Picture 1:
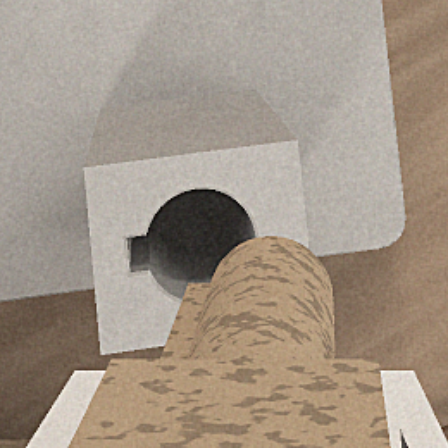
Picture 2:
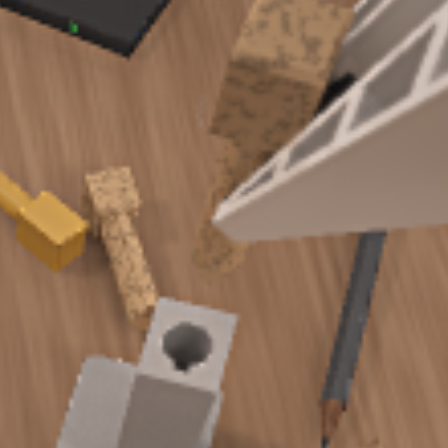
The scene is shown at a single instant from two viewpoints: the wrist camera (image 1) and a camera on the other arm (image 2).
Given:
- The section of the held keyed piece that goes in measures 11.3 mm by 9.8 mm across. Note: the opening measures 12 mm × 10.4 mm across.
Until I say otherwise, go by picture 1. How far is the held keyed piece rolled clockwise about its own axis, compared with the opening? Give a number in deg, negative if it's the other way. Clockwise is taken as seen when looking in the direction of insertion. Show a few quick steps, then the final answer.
Across its tip, its midline runs from [198, 299] to [343, 299]
Matched to the opening, that would run from [198, 307] to [342, 291]
So it's rolled about 6° clockwise
So: 6

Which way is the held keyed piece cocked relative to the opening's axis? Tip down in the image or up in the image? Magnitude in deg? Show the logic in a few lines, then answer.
Tip at [270, 299]
20 mm back along its center line: [259, 386]
If it were straight, that would be at [300, 380]
The difference has a component of 5.5 px down in the image
At about 16.4 px/mm, that's 5.5 / 16.4 = 0.3 mm
Its back end leans asin(0.3 / 20) = 1° that way, so its tip points up in the image
So: up, 1°

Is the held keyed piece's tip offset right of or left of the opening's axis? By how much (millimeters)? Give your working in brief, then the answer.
Tip at [270, 299], opening at [200, 245]
Gap along the axis ≈ 22.0 mm
Pushed straight in, it lands at [248, 240]
Its miss has a component of 48.0 px right
Scale that way ≈ 10.64 px/mm
Offset = 48.0 / 10.64 = 4.5 mm
So: right, 4.5 mm

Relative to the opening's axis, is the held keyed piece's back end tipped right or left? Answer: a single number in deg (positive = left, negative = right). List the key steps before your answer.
Tip at [270, 299]
20 mm back along its center line: [259, 386]
If it were straight, that would be at [300, 380]
The difference has a component of 41.0 px left
At about 15.76 px/mm, that's 41.0 / 15.76 = 2.6 mm
Its back end leans asin(2.6 / 20) = 7° that way, so its tip points right
So: 7

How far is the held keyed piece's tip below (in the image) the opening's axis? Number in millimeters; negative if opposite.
-0.4

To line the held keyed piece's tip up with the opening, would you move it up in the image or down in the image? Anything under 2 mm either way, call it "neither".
neither
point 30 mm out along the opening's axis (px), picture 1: [218, 335]
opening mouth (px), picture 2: [187, 343]
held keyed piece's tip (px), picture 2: [217, 253]
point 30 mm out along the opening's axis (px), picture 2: [221, 241]
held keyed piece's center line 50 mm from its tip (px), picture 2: [290, 41]
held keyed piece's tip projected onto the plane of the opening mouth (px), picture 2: [193, 326]
